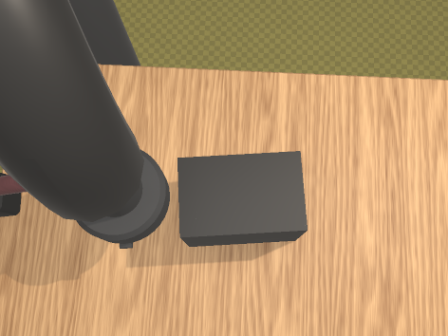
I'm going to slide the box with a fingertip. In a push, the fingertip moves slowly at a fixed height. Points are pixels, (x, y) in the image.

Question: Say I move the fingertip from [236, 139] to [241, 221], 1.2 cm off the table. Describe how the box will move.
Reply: It slides along with almost no turn.
